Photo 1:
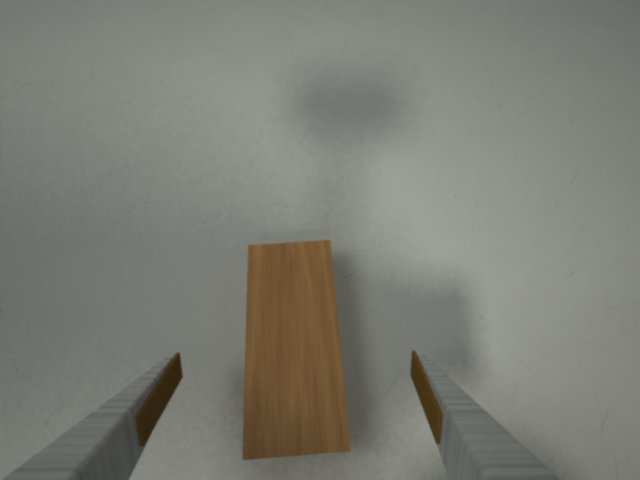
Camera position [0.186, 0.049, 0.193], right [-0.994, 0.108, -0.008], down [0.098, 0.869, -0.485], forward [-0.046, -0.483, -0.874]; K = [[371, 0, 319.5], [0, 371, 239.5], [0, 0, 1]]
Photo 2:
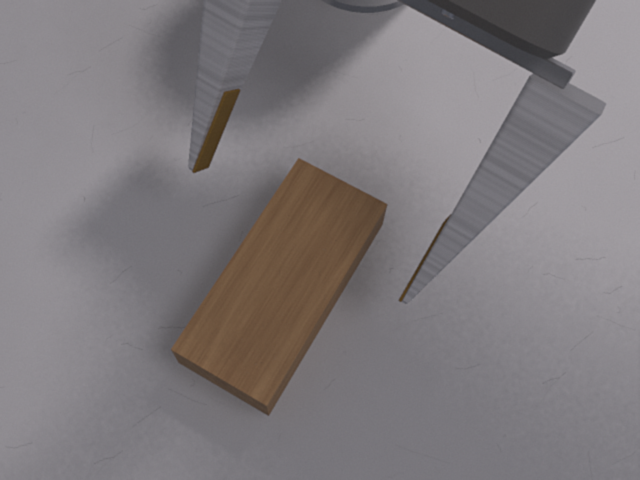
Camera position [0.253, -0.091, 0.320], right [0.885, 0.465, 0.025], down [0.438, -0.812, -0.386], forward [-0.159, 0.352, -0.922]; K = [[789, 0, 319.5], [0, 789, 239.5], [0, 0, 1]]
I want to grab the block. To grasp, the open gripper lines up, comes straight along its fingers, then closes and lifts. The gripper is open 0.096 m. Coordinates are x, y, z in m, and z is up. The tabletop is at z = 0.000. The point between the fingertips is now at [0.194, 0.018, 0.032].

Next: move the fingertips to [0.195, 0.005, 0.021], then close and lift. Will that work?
Yes.

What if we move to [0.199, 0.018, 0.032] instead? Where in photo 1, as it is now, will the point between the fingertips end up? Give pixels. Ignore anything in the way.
[284, 364]
